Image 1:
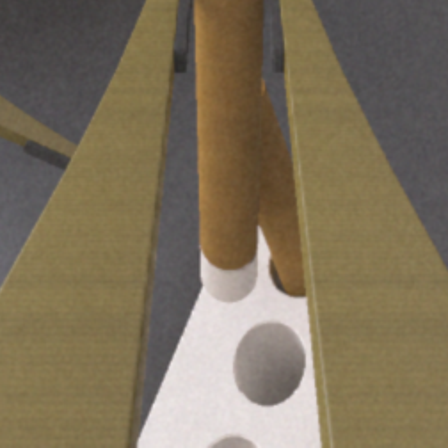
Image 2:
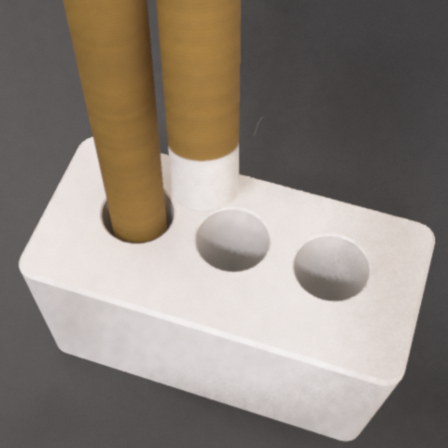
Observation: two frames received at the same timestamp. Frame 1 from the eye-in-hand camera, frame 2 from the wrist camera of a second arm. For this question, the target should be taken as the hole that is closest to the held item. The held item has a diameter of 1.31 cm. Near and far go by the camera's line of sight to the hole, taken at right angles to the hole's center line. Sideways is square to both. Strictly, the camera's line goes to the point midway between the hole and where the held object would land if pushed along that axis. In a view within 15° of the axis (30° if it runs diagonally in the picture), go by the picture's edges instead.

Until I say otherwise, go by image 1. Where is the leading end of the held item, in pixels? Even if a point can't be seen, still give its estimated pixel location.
x=229, y=275
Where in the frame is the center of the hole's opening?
x=269, y=361
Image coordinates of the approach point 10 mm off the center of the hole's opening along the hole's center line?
x=258, y=335
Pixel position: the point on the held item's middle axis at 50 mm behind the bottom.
x=229, y=114
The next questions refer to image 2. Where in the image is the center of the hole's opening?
x=232, y=238
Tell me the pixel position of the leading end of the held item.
x=205, y=194
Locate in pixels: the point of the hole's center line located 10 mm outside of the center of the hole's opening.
x=234, y=212
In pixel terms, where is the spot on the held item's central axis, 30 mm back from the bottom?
x=199, y=39
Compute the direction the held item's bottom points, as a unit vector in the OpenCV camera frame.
[0.04, 0.63, 0.77]
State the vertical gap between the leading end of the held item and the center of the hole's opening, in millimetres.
22 mm
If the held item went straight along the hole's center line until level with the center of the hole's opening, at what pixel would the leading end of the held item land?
x=205, y=254
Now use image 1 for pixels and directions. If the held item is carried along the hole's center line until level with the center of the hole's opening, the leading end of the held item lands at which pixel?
x=254, y=332
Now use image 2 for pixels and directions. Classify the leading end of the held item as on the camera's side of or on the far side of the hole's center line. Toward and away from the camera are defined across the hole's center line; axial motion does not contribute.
camera's side
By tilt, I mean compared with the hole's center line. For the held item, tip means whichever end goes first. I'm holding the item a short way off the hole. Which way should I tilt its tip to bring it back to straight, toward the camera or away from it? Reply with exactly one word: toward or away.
away
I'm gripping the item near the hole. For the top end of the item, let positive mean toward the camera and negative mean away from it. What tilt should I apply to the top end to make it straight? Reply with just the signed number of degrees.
16
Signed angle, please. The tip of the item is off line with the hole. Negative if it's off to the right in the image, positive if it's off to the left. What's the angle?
-3°
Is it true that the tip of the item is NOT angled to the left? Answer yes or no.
yes
